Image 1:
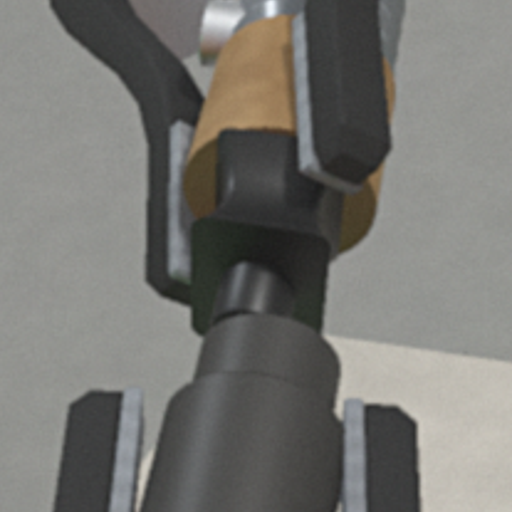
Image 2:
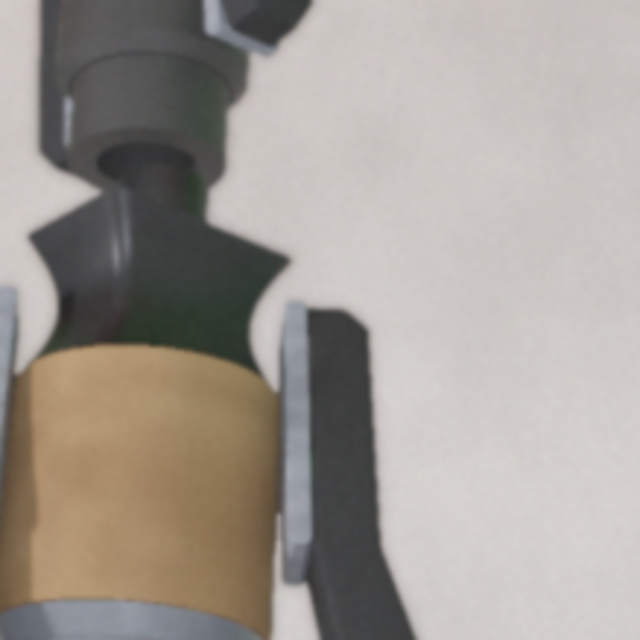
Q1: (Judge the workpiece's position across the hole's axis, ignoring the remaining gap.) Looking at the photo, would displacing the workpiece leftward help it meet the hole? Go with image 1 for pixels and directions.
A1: No
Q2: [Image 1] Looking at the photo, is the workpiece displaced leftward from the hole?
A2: Yes
